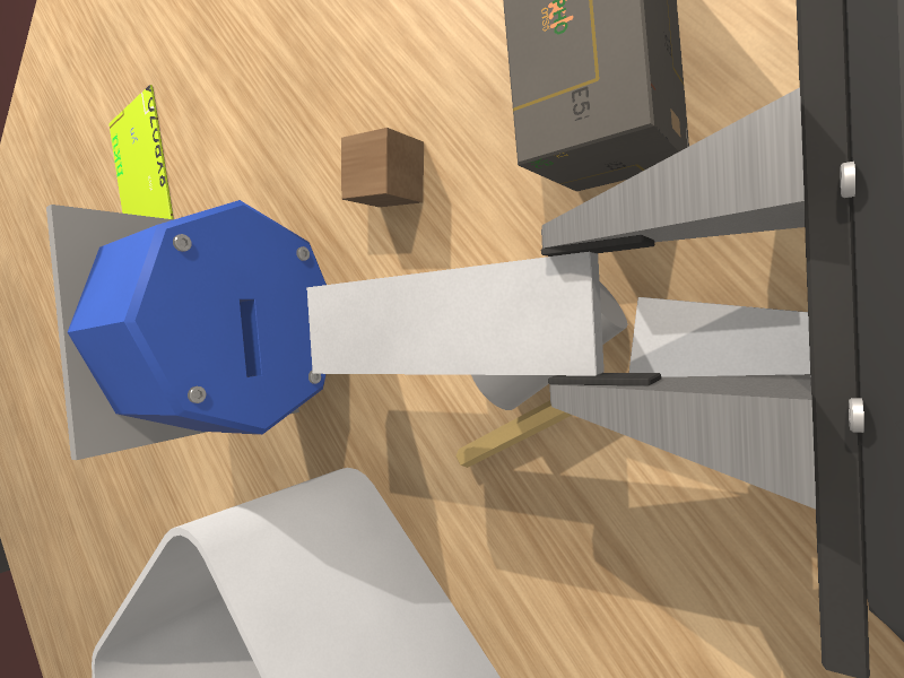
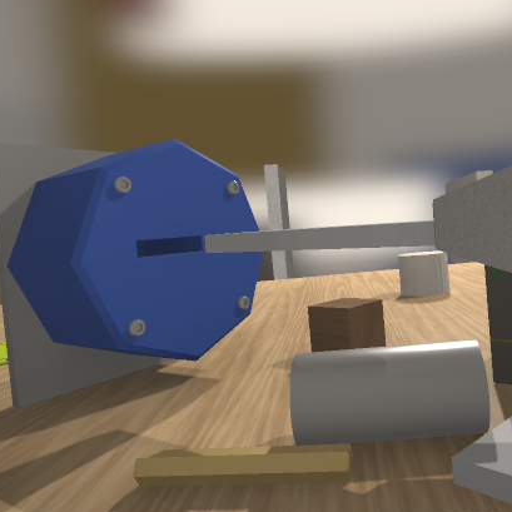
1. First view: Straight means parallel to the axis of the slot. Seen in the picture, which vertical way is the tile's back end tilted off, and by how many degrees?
Down, 2°
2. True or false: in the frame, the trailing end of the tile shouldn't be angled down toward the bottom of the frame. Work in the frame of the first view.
True
